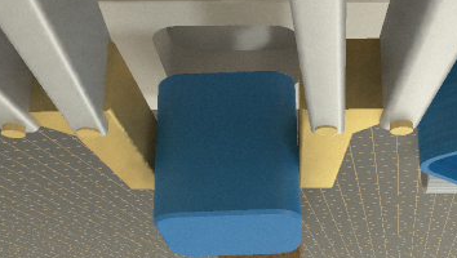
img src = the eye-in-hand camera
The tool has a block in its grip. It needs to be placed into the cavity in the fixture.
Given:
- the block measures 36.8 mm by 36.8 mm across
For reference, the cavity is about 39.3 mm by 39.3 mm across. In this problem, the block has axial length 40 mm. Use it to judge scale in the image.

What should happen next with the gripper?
Tilt the block's rear end 6° away from the camera, pivoting on its leading end. Shift the block 6.9 mm toward the camera. Then push it straight in.
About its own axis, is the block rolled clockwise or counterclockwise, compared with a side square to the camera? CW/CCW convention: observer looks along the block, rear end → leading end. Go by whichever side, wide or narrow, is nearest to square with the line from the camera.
counterclockwise
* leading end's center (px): (230, 104)
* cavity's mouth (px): (230, 60)
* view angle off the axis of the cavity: 64°
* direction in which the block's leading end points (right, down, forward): [-0.04, -0.93, 0.36]
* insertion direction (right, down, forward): [-0.01, -0.96, 0.27]
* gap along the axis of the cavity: 10.3 mm
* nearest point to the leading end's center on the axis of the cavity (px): (230, 94)
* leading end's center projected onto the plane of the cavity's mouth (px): (231, 71)
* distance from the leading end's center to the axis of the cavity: 6.9 mm
